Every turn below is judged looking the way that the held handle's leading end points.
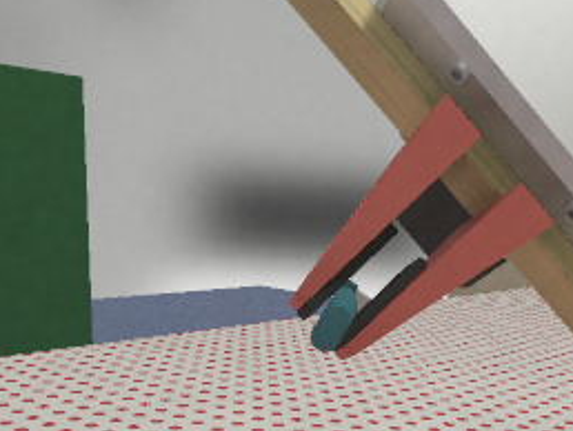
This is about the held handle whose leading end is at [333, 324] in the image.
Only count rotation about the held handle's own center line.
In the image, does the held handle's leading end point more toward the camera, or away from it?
toward
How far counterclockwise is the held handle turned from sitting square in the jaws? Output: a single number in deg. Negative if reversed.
-15.4
